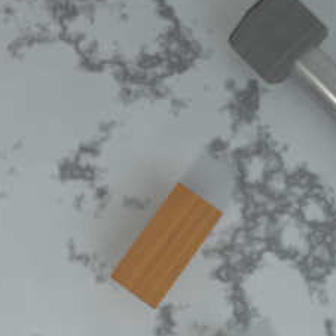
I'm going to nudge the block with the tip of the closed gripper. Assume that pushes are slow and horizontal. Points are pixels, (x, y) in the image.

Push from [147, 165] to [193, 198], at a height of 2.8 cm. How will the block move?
It slides, and turns clockwise by about 30° (seen from above).
